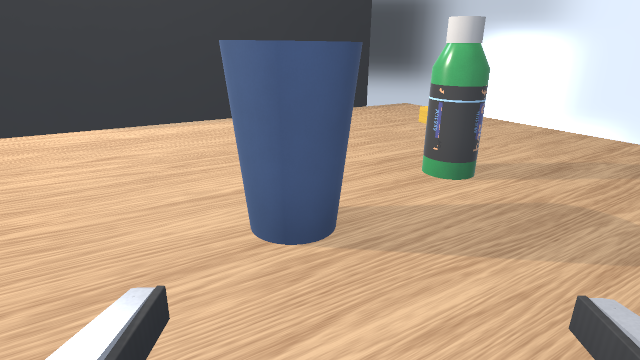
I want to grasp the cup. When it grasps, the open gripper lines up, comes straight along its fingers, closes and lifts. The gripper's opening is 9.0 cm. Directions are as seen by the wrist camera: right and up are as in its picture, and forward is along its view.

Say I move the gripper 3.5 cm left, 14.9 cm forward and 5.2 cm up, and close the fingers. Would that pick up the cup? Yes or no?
Yes

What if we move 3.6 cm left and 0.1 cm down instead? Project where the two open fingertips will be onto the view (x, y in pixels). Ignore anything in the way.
[7, 307] and [408, 317]
